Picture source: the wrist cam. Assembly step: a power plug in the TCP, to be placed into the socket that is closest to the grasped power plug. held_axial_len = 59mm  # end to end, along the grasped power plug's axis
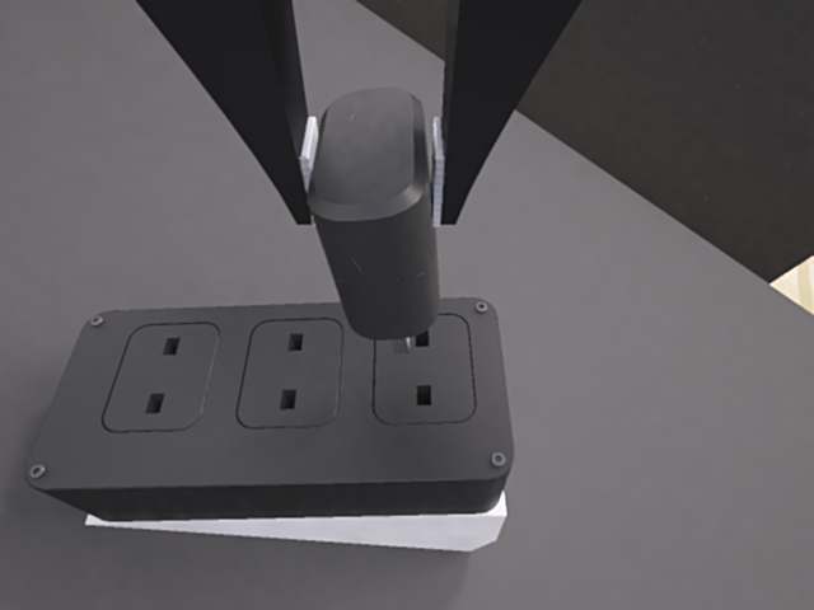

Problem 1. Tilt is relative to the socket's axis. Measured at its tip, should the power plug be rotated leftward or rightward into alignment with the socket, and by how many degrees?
Leftward, 4°
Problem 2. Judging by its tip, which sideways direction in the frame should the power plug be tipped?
Left
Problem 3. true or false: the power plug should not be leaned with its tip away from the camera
false
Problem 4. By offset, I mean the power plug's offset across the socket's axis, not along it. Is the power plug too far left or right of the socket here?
left
